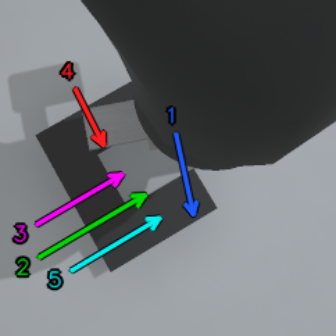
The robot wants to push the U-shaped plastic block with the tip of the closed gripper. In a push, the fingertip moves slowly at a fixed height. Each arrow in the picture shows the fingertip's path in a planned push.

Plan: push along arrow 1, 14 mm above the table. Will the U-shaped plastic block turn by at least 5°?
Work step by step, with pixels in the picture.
The push goes from (176, 134) to (193, 214).
In the picture, it goes mostly down.
The center of mass is at (118, 176).
The push's line passes right of the center of mass.
Pushing down, right of the center of mass, turns it clockwise.
Answer: Yes.
